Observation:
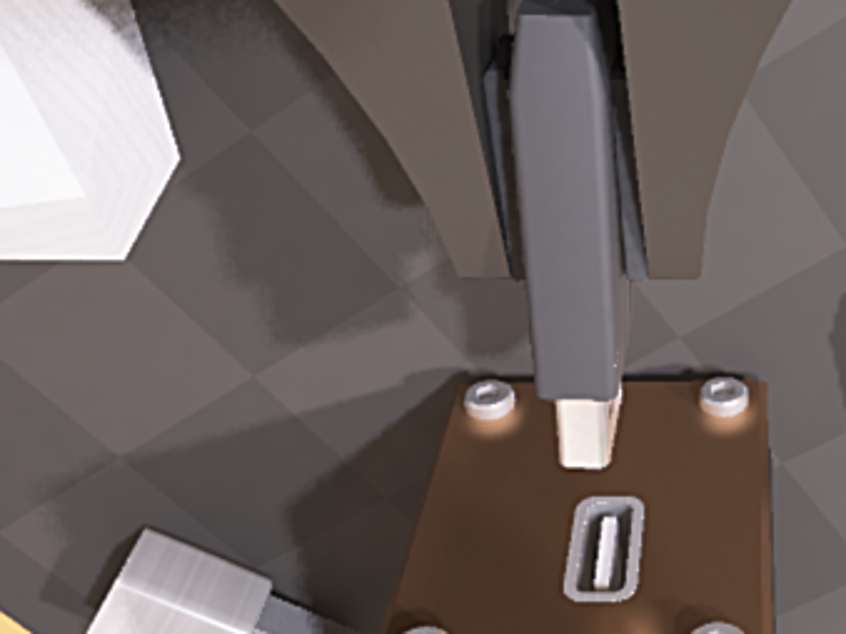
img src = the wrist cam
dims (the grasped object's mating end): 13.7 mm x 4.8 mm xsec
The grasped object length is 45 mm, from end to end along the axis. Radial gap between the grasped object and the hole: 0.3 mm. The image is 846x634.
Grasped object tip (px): (592, 426)
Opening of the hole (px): (605, 546)
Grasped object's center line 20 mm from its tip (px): (581, 253)
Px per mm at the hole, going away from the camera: 6.2
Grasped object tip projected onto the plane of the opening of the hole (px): (605, 546)
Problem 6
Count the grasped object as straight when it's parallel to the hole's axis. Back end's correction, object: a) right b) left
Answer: b
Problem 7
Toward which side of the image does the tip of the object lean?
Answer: Left
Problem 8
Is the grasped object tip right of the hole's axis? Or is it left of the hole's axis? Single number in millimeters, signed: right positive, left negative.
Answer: 0.0
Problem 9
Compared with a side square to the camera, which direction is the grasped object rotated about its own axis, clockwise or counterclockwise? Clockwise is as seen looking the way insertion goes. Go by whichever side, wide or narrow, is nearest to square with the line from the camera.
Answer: Clockwise
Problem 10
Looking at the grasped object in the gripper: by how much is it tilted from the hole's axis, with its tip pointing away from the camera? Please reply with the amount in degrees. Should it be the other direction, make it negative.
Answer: -1
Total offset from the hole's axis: 0.0 mm
